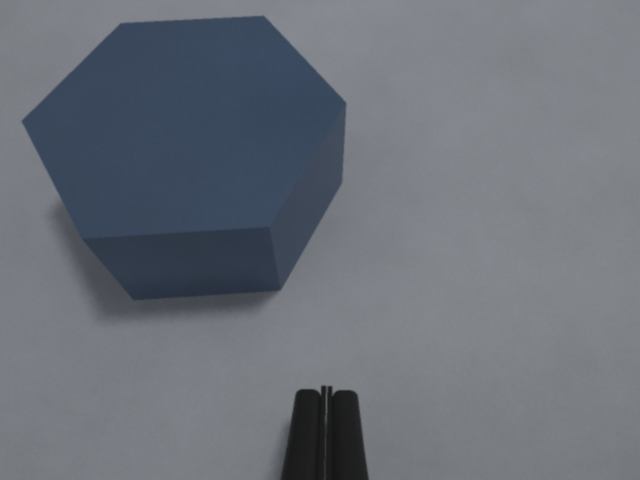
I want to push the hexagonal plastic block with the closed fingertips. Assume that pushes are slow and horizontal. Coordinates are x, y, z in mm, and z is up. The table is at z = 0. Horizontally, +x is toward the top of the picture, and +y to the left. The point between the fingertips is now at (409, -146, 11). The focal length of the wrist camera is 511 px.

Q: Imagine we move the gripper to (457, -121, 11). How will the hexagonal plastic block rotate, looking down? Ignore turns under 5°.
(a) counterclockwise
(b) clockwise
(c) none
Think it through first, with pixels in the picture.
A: The push goes from (326, 419) to (227, 224).
In the picture, it goes mostly up.
The center of mass is at (200, 155). Projected to the push's height, it's at (204, 168).
The push's line passes through the center of mass.
Pushing up, through the center of mass, slides it with almost no turn.
Answer: c
